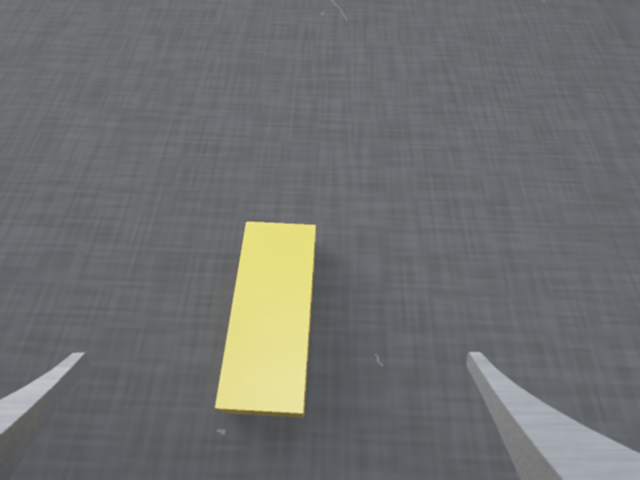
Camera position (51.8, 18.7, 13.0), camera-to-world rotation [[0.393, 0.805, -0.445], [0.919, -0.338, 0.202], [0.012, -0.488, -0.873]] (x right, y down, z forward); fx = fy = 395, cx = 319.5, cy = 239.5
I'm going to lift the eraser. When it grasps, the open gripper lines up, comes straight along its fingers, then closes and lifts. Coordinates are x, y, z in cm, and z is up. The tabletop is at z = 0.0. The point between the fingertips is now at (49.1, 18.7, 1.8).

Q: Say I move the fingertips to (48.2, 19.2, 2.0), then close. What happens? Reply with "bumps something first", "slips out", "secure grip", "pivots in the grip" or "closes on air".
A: closes on air

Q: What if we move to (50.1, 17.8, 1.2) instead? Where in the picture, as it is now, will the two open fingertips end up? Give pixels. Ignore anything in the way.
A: (70, 407) and (452, 406)
